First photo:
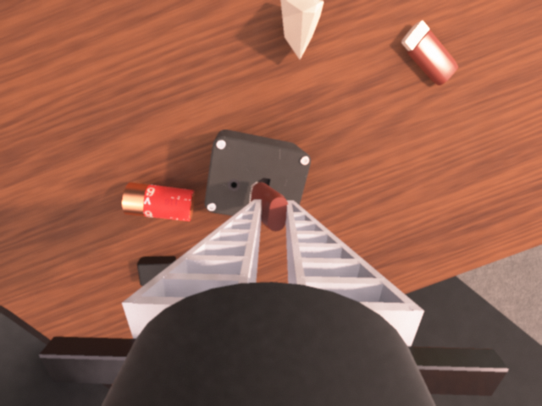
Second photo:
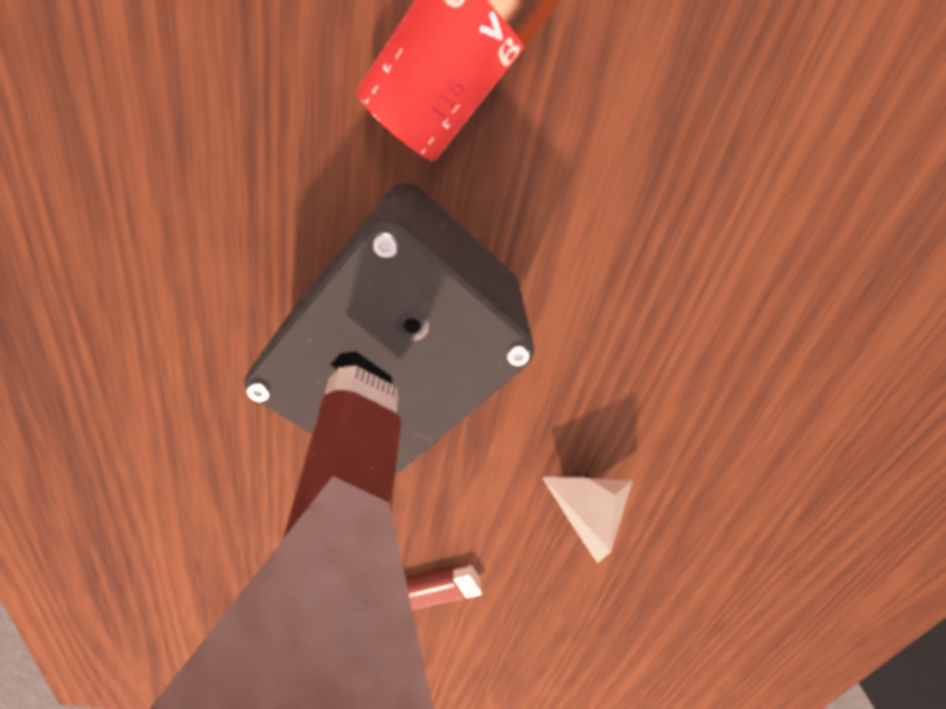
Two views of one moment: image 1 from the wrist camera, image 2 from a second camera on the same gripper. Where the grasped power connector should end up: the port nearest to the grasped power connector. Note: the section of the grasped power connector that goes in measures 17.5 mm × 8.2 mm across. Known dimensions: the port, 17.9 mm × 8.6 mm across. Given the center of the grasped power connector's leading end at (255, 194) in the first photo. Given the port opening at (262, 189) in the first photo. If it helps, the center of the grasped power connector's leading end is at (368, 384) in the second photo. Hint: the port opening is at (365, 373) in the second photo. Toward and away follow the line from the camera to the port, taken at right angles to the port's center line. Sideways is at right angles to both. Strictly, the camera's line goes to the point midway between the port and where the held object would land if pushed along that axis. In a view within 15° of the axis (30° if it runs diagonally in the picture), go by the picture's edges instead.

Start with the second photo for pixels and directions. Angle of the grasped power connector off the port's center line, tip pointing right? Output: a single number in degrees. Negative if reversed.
-4
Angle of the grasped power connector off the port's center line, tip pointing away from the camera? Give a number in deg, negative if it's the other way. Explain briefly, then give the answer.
If it were straight, the grasped power connector would be seen about 37° from end-on
It's seen about 48° from end-on
Its tail end leans 48 - 37 = 11° away from the camera, so its tip points toward the camera
Answer: -11
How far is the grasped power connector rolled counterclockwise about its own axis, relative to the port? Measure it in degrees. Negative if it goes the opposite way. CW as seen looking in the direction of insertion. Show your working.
Across its tip, its midline runs from (337, 369) to (396, 399)
Matched to the port, that would run from (338, 368) to (395, 400)
So it's rolled about 2° counterclockwise
Answer: 2
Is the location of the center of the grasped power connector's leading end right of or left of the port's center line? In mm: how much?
right, 1.6 mm
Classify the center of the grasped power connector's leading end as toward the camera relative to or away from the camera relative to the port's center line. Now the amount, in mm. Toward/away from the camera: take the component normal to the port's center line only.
toward, 5.3 mm
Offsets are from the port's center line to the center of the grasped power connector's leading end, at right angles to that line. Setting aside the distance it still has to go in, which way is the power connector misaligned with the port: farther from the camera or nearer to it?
Nearer
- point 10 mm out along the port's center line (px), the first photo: (263, 194)
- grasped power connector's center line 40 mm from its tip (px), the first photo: (273, 210)
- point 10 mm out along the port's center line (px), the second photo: (358, 394)
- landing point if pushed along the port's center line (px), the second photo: (375, 360)
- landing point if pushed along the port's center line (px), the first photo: (254, 189)
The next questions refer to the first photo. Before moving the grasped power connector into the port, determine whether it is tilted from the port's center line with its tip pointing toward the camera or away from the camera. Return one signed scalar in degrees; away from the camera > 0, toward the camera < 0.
4
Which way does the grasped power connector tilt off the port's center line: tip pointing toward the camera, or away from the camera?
away
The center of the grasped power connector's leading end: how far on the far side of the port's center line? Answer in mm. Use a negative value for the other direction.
-1.8
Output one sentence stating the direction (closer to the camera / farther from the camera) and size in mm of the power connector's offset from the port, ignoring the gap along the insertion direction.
The power connector is 1.8 mm closer to the camera.
